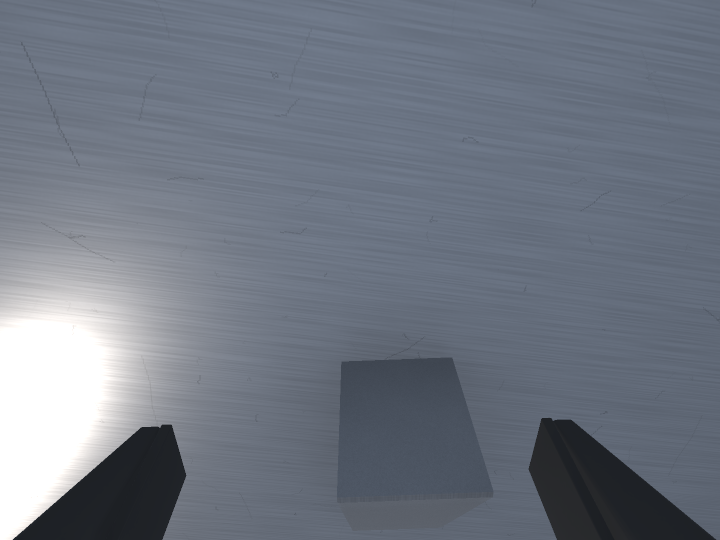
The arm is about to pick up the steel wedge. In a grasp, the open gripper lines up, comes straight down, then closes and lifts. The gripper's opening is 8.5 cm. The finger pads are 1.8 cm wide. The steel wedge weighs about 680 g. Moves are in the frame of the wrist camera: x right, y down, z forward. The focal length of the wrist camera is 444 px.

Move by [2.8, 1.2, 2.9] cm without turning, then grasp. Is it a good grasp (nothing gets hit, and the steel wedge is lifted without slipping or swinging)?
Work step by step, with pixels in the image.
Open fingertips: [309, 450] and [587, 445]
Their height above the table: 2.3 cm
Way in: clear.
The fingers overlap it by 2.4 cm from their tips.
Width at the pads: 3.7 cm
Once gripped, the pads press on it about 5° from head-on.
Weight: about 680 g
Center of mass: [400, 465], 1.6 cm horizontally from the middle of where it's gripped
The pads can hold that.
Answer: Yes

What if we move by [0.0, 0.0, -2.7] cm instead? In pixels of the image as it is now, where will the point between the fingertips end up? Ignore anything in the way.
[357, 506]
